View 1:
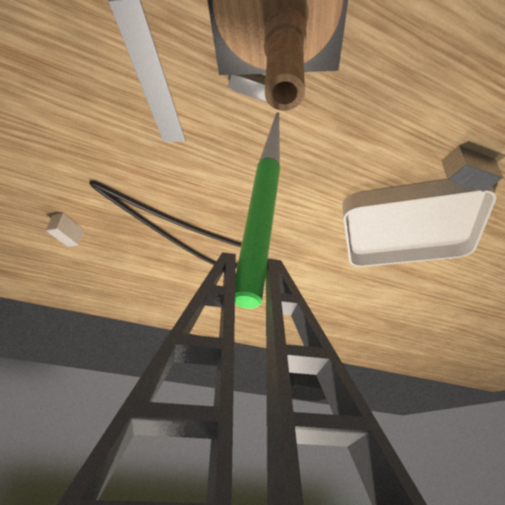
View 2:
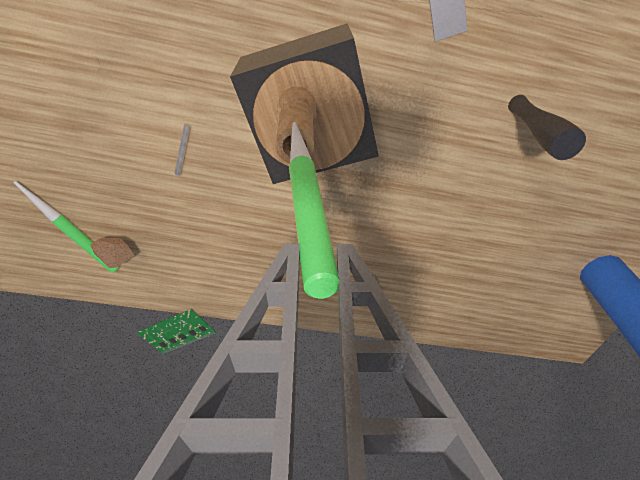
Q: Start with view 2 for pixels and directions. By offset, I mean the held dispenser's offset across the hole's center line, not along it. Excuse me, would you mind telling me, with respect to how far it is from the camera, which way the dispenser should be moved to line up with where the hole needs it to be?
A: Farther from the camera
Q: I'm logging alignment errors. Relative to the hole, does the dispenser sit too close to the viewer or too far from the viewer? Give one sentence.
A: It sits too close to the viewer.
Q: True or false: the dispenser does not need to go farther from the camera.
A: False
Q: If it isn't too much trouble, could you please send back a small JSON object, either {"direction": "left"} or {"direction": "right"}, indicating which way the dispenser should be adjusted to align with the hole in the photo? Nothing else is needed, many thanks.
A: {"direction": "right"}
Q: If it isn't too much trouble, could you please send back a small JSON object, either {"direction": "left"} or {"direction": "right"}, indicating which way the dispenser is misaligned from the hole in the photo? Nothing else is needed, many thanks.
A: {"direction": "left"}
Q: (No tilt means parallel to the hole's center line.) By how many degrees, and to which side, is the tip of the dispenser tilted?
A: 6° to the left
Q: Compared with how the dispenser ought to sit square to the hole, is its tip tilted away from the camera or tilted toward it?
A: Toward it
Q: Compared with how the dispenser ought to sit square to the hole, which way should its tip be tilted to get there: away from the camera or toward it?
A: Away from the camera
